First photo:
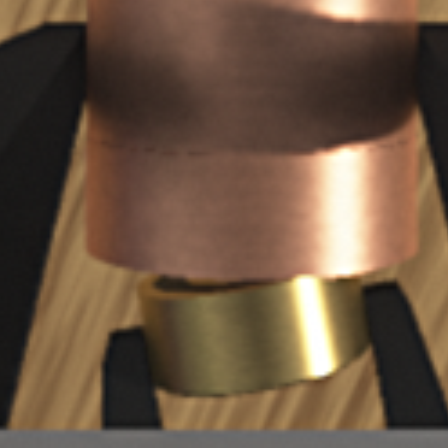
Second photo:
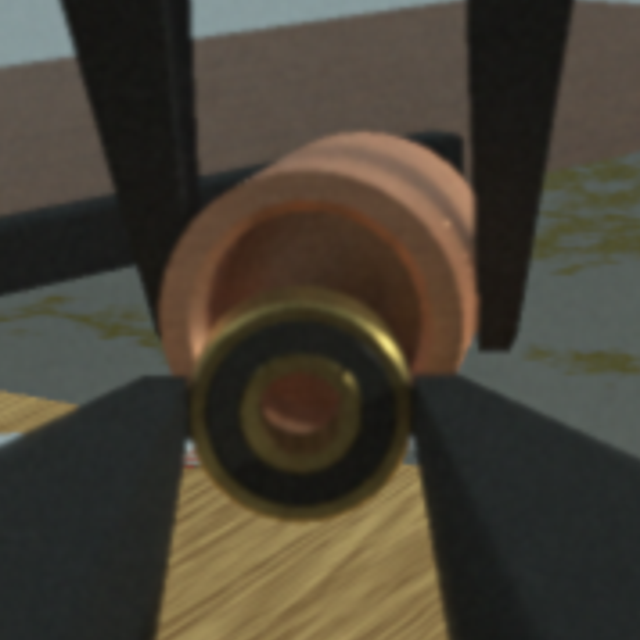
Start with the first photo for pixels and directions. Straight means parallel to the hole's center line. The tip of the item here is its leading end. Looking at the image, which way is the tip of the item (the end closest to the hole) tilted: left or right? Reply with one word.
left
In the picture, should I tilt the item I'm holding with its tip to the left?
No
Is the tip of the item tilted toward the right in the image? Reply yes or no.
no
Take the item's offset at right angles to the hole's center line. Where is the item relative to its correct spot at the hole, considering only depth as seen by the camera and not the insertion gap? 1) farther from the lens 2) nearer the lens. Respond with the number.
1
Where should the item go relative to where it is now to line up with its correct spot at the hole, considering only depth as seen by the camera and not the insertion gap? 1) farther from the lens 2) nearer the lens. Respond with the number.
2
